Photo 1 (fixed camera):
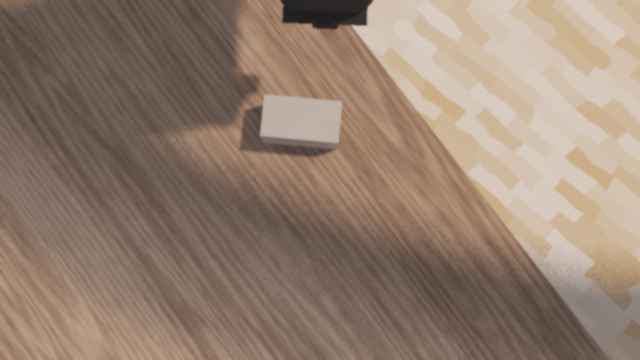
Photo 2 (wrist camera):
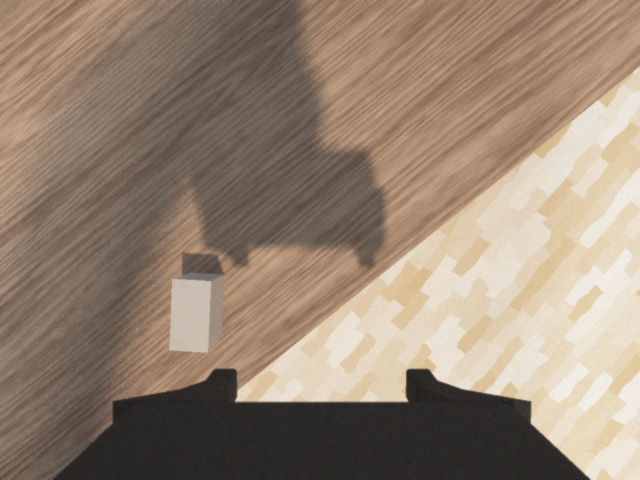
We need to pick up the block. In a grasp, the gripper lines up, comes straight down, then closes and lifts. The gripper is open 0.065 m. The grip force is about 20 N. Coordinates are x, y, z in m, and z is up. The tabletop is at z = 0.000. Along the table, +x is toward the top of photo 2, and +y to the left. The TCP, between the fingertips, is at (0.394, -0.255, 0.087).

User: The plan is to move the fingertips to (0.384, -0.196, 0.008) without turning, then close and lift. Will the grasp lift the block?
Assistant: Yes.

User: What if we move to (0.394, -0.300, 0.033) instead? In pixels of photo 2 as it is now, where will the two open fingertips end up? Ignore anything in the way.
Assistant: (343, 339) and (463, 339)

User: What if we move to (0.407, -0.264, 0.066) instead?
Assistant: (268, 334) and (414, 334)

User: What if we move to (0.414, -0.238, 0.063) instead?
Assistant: (211, 316) and (355, 316)

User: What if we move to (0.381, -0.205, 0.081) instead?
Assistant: (117, 406) and (277, 406)

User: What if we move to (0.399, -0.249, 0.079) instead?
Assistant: (225, 362) and (385, 362)

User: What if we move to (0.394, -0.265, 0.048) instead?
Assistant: (274, 348) and (405, 348)

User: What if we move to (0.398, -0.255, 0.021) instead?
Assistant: (264, 325) and (377, 325)
